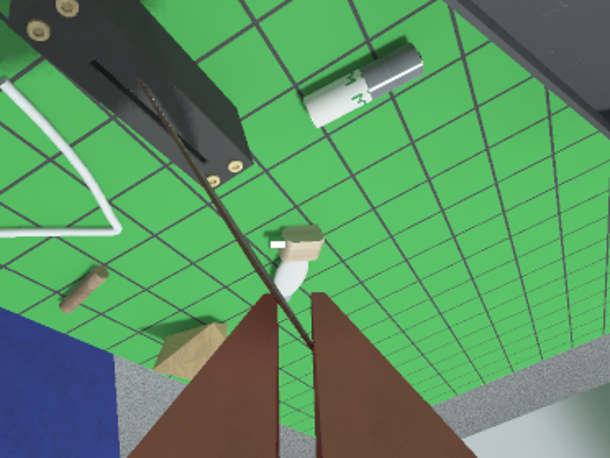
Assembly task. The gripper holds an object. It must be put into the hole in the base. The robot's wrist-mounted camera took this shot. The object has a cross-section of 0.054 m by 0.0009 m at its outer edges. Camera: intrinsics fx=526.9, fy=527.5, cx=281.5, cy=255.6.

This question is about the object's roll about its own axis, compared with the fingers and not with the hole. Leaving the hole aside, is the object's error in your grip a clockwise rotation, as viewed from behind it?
No
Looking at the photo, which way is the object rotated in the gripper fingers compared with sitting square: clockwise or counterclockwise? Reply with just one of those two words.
counterclockwise
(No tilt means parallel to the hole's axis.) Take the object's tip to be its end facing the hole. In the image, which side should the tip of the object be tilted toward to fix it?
Right
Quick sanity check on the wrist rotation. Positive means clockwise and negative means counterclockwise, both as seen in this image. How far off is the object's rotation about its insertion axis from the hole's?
12°
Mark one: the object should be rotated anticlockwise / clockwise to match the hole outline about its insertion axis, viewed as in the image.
anticlockwise
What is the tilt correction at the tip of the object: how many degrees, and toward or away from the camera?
12° toward the camera
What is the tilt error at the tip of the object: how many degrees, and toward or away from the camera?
12° away from the camera
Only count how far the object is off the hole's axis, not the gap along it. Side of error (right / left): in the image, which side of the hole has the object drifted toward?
Right
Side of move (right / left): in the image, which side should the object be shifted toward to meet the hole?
Left
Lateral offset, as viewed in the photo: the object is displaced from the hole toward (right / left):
Right
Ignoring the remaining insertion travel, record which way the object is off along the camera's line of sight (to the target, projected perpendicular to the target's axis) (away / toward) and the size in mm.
Toward, 3 mm
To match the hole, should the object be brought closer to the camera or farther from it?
Farther
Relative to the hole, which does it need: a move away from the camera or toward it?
away
